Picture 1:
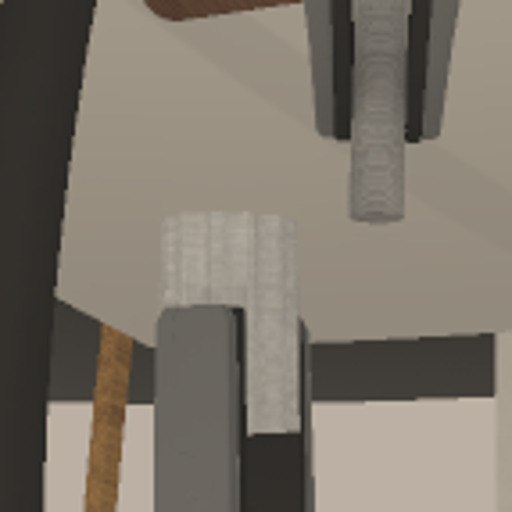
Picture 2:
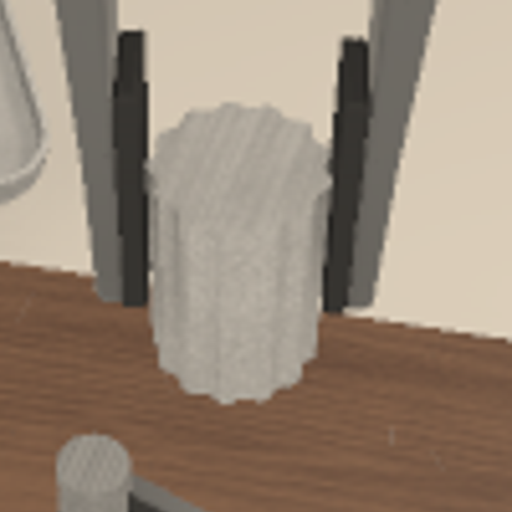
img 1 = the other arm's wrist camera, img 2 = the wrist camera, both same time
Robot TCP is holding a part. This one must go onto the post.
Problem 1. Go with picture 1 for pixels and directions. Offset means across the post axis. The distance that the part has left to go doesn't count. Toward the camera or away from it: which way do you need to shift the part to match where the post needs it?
Away

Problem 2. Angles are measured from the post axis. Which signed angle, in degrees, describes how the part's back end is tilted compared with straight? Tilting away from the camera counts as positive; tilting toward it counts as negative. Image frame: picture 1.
+2.5°

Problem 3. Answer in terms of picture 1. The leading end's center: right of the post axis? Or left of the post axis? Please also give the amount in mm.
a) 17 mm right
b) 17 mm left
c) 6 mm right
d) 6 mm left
b

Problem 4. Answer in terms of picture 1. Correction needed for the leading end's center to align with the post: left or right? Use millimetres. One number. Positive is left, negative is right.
-17

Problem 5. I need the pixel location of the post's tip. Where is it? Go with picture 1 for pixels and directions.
(376, 217)

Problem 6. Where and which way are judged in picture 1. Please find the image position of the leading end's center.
(229, 222)

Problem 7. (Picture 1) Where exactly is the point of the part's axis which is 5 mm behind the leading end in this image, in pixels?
(229, 265)

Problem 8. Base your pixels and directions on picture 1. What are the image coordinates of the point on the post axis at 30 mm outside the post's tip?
(370, 463)

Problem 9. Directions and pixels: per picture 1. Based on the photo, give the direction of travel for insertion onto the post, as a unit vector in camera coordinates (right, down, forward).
[0.02, -0.95, 0.30]

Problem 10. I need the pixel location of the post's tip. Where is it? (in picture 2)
(93, 463)

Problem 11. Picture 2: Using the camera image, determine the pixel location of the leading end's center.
(234, 337)

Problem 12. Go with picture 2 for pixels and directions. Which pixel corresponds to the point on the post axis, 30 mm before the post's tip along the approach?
(93, 244)

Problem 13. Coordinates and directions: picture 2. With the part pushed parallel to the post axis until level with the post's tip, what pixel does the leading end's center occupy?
(232, 355)

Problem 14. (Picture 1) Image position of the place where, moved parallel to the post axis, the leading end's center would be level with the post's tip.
(231, 198)

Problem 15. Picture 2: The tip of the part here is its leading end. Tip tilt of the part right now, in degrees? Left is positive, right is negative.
-3.2°

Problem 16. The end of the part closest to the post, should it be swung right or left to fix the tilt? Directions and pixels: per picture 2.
It should be swung left.

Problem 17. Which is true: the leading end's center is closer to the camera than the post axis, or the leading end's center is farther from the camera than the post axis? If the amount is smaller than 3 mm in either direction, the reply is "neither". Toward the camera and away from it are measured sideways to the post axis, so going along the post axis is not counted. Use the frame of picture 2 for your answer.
farther

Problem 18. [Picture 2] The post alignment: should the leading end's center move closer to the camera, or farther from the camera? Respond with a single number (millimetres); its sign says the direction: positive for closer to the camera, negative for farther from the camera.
14
